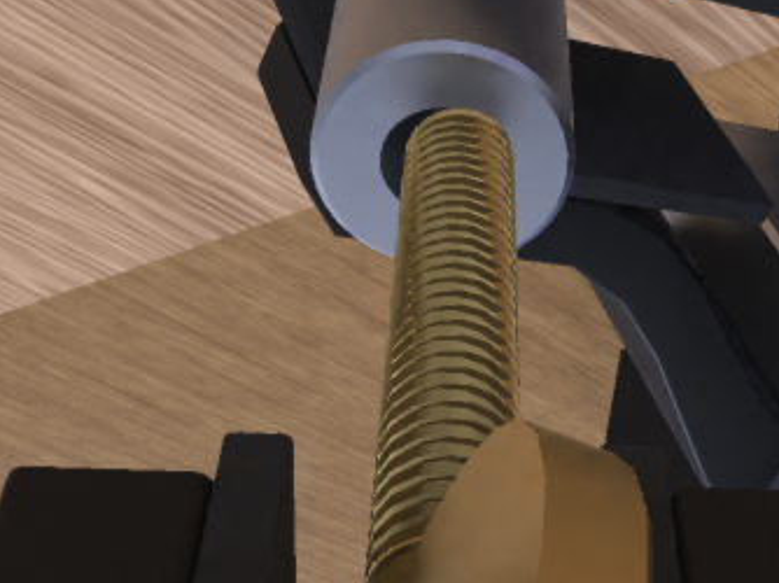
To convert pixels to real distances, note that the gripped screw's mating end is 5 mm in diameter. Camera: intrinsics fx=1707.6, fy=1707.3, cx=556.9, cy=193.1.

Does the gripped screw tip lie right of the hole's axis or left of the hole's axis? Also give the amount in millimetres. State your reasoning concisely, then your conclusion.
Tip at (460, 154), hole at (443, 162)
Gap along the axis ≈ 2.0 mm
Pushed straight in, it lands at (460, 131)
Its miss has a component of 16.4 px right
Scale that way ≈ 21.56 px/mm
Offset = 16.4 / 21.56 = 0.8 mm
Answer: Right, 0.8 mm

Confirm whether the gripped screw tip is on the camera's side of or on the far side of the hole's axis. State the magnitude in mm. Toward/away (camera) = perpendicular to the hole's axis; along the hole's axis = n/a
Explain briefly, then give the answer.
Tip at (460, 154), hole at (443, 162)
Gap along the axis ≈ 2.0 mm
Pushed straight in, it lands at (460, 131)
Its miss has a component of 31.7 px towards the camera
Scale that way ≈ 18.46 px/mm
Offset = 31.7 / 18.46 = 1.7 mm
Answer: Camera's side, 1.7 mm

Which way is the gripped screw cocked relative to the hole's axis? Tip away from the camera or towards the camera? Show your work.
Tip at (460, 154)
20 mm back along its center line: (450, 409)
If it were straight, that would be at (448, 446)
The difference has a component of 36.0 px towards the camera
At about 21.94 px/mm, that's 36.0 / 21.94 = 1.6 mm
Its tail end leans asin(1.6 / 20) = 5° that way, so its tip points away from the camera
Answer: Away
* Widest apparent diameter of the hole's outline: 126 px
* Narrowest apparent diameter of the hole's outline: 107 px
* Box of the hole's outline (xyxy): [379, 107, 506, 215]
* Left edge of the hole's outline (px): (379, 159)
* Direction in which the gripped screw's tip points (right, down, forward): [-0.03, -0.47, 0.88]
